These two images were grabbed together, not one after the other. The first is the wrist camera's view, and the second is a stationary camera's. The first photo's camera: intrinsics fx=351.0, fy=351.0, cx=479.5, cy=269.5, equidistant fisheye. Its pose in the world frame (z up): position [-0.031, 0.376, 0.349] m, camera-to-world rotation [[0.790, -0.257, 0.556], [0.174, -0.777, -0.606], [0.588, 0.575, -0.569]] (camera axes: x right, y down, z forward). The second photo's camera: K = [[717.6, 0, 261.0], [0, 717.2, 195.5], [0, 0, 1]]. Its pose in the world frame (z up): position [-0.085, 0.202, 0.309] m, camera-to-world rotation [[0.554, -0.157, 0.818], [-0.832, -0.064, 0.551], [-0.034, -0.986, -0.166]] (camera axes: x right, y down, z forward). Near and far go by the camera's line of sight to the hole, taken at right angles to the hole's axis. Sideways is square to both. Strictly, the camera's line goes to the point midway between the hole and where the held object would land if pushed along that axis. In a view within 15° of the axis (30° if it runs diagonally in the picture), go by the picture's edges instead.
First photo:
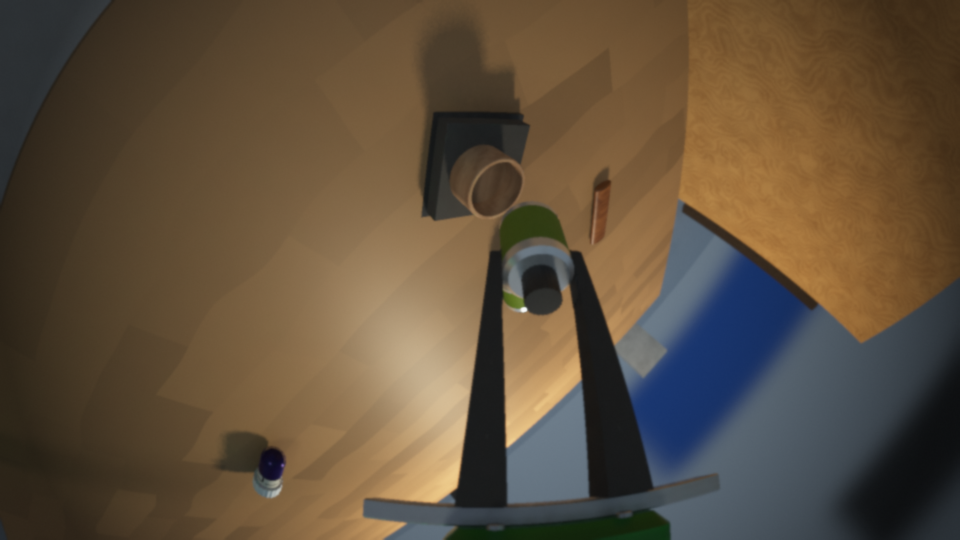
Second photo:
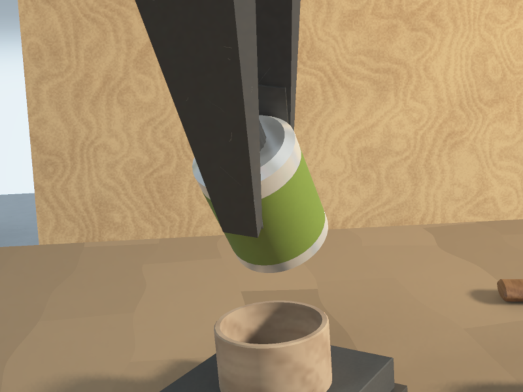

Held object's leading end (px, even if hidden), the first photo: [529, 225]
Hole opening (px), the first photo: [498, 190]
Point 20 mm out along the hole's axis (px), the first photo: [523, 210]
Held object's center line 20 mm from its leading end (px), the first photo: [534, 253]
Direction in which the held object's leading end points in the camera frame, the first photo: [0.01, -0.65, 0.76]
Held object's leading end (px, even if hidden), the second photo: [282, 239]
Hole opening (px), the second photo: [271, 321]
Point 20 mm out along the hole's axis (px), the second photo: [265, 254]
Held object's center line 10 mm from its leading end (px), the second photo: [271, 214]
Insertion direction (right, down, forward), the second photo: [0.08, 0.97, 0.23]
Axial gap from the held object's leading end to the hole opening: 24.3 mm
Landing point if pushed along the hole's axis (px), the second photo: [288, 322]
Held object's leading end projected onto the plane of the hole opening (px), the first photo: [498, 199]
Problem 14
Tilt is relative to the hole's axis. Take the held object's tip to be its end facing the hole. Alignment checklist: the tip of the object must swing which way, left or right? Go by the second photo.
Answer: left
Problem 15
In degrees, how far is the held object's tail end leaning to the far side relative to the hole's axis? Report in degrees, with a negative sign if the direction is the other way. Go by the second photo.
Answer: -29
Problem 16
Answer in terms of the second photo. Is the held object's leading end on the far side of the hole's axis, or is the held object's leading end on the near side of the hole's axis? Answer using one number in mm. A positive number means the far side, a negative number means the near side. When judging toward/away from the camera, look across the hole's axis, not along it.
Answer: -1.7
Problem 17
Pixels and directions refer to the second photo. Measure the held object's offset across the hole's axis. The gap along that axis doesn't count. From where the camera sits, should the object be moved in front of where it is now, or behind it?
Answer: behind
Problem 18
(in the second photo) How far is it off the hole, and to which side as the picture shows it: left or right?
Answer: 5.0 mm to the right
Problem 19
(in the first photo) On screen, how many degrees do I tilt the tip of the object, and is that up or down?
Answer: 20°, down
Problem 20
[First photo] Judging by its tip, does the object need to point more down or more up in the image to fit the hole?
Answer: down
